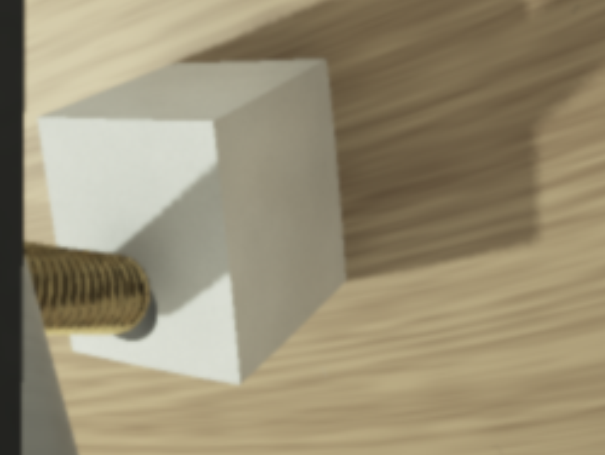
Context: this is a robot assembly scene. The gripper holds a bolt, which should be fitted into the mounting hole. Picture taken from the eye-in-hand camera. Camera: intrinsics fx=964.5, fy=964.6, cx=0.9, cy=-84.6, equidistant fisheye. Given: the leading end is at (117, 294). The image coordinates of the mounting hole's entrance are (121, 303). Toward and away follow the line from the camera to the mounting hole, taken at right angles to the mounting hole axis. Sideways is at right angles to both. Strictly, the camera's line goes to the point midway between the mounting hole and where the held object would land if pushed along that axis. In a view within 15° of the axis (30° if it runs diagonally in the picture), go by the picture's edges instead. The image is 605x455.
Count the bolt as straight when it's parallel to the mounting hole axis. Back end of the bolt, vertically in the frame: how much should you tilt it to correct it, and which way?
20°, down

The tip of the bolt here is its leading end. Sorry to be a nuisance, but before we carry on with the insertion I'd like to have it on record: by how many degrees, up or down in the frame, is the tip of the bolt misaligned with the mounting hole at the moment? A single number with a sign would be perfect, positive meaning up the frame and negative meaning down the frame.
-20°

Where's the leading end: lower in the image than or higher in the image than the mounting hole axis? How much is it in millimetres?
Higher, 2 mm

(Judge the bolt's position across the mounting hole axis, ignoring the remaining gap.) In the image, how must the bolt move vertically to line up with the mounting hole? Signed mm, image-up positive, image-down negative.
-2 mm

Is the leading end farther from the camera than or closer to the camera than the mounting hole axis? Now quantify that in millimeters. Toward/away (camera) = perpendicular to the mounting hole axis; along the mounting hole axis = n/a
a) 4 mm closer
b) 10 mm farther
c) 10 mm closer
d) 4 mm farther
a

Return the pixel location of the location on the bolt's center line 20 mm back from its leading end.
(53, 290)

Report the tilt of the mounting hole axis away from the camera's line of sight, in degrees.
45°

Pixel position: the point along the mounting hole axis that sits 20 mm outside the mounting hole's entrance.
(56, 345)

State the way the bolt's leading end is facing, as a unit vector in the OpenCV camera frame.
[0.65, 0.34, 0.68]

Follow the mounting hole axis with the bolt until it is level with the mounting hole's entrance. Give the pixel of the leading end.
(127, 287)
